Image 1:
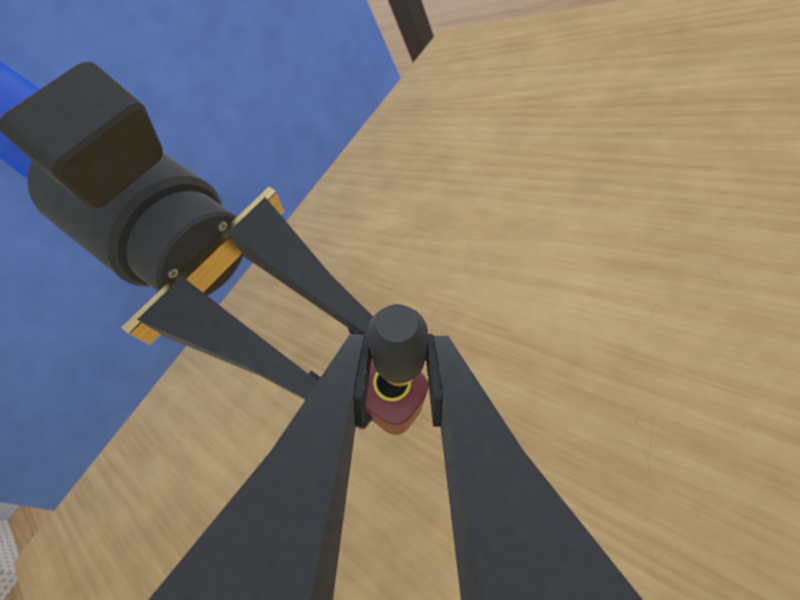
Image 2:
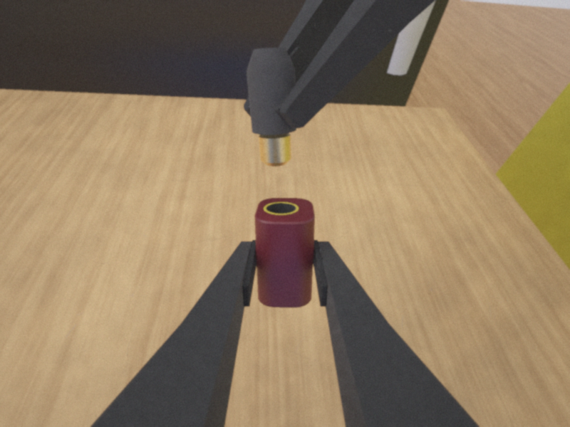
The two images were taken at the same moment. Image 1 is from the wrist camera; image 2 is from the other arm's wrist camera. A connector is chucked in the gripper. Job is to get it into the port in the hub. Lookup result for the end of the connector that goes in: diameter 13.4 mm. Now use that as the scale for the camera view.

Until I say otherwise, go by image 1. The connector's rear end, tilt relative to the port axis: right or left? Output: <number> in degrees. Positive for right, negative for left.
-1

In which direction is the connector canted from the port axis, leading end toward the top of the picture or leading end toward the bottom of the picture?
Down

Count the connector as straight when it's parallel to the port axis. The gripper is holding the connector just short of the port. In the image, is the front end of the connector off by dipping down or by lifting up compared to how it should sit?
down
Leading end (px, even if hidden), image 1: [399, 369]
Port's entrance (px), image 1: [392, 382]
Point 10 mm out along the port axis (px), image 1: [391, 376]
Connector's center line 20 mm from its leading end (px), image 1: [398, 351]
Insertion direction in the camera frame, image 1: [0.00, 0.40, 0.92]
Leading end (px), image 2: [276, 163]
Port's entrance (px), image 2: [281, 208]
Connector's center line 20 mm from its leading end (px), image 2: [273, 115]
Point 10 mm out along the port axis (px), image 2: [281, 187]
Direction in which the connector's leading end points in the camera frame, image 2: [0.04, 0.90, 0.43]
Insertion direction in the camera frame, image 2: [0.00, 0.93, 0.38]
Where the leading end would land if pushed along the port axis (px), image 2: [276, 206]
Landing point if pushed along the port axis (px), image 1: [399, 381]

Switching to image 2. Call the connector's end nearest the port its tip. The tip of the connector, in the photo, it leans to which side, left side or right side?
right

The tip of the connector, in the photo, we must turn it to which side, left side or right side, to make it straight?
left
